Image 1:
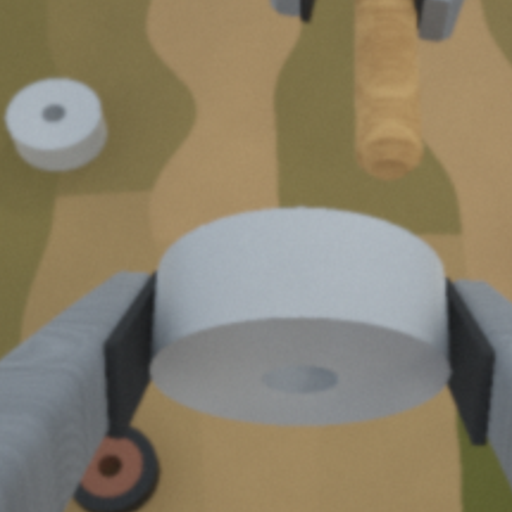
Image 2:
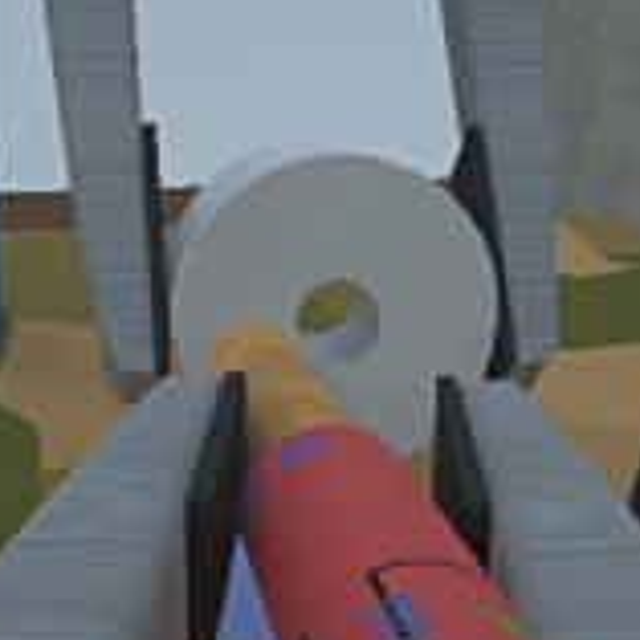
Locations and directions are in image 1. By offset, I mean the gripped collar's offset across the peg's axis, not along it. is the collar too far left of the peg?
yes

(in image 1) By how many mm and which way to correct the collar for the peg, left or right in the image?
11.9 mm right

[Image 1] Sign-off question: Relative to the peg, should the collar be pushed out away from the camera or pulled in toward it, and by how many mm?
Out away from the camera, 0.7 mm

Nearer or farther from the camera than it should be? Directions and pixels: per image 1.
nearer

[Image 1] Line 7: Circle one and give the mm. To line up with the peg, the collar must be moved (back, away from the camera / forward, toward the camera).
Back, away from the camera, 0.7 mm

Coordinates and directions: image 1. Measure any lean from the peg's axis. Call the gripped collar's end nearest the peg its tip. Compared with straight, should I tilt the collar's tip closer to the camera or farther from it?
Closer to the camera.
